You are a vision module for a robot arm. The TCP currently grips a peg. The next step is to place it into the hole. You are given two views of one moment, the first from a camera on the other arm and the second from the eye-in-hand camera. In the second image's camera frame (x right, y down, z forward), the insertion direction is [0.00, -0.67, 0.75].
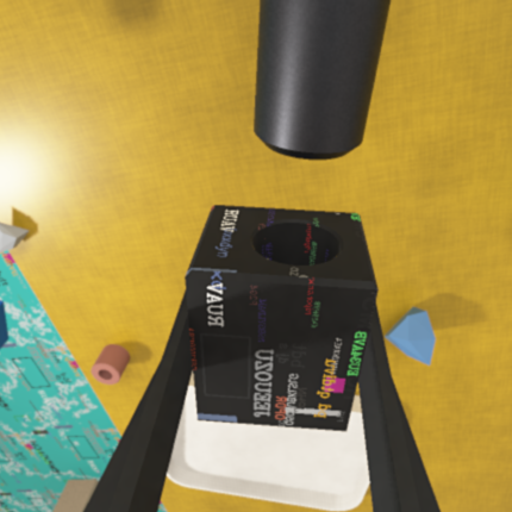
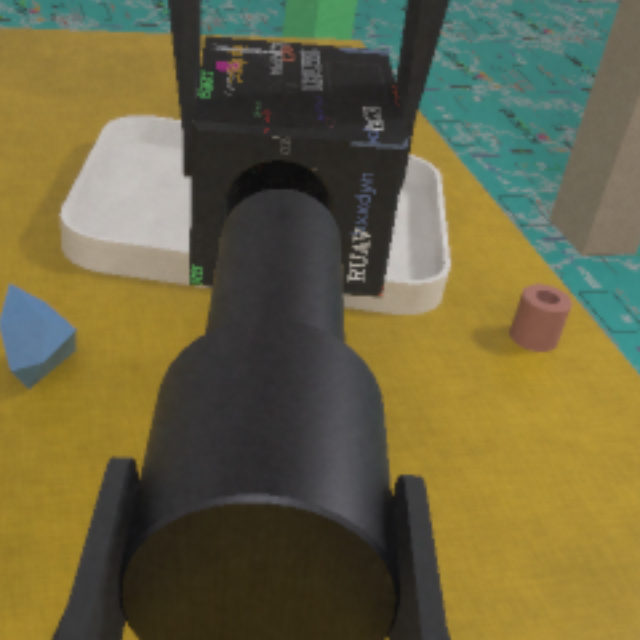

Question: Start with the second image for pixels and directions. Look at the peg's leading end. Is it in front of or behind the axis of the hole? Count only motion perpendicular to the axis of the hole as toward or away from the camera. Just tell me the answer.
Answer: in front

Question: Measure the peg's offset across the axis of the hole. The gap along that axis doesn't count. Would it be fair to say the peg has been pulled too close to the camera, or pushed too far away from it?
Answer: pulled

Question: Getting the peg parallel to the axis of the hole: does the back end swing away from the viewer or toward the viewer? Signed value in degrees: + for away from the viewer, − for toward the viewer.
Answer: 2

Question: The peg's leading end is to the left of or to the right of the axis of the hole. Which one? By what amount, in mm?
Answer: right, 0.5 mm

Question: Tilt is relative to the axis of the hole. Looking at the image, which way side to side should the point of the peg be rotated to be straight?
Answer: Left
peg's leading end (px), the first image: [306, 143]
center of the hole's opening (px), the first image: [296, 240]
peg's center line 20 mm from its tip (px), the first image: [322, 16]
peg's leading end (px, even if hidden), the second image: [281, 240]
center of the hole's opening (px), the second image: [277, 212]
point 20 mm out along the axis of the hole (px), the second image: [278, 266]
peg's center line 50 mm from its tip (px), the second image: [269, 422]
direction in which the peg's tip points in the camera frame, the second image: [0.03, -0.64, 0.77]
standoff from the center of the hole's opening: 24.2 mm
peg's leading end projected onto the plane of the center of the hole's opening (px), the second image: [280, 176]
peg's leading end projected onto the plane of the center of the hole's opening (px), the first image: [296, 256]

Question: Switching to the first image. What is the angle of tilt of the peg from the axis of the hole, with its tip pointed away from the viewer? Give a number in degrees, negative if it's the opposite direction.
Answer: 2

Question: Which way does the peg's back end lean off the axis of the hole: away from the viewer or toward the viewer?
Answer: toward
